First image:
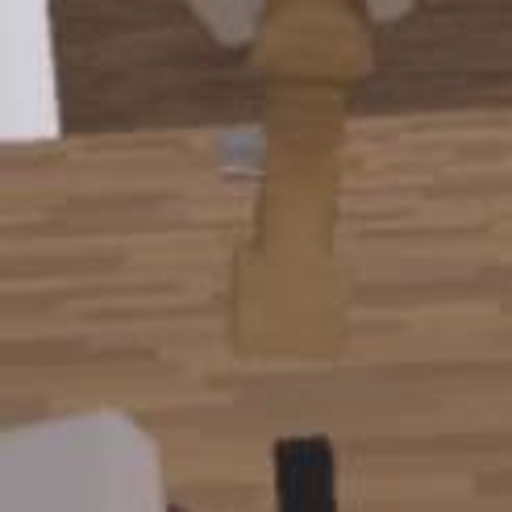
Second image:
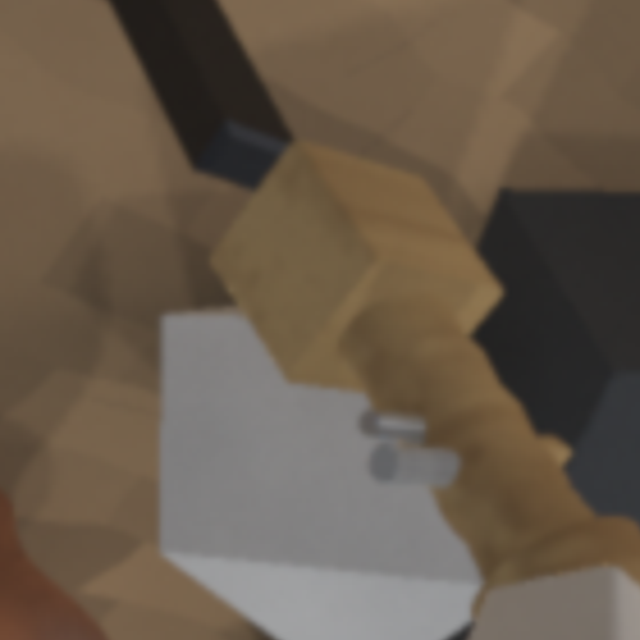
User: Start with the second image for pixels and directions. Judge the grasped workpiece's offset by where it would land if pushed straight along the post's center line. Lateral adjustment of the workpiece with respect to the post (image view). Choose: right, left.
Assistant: Left

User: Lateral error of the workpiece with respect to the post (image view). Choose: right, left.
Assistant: Right

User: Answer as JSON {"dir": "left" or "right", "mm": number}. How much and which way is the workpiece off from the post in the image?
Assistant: {"dir": "right", "mm": 2.7}

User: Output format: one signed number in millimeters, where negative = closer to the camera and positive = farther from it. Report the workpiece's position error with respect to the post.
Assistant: -3.5

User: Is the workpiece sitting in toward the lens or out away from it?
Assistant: in

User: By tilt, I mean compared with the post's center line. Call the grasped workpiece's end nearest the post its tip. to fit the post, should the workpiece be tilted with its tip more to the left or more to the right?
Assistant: right

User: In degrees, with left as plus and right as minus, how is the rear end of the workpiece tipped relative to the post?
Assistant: -5°

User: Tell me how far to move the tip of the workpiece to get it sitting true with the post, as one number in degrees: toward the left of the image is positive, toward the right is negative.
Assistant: -5°

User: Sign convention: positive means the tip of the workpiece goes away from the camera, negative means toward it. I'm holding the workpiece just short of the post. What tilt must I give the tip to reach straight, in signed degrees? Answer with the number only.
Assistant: 7

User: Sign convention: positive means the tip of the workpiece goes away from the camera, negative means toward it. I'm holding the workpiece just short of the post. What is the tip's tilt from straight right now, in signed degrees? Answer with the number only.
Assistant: -7

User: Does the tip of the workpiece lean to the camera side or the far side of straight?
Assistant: It leans to the camera side, by 7°.
